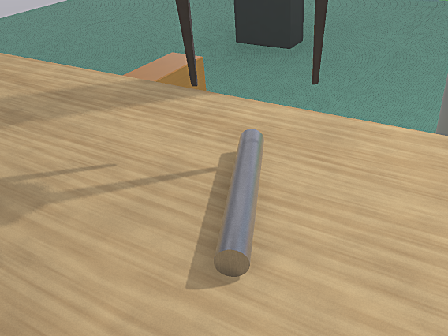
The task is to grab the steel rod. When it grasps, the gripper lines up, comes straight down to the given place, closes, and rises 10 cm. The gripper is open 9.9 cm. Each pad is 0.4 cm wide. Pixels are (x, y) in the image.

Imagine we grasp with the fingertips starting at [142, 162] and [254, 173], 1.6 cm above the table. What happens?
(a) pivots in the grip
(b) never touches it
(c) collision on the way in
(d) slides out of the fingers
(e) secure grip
c
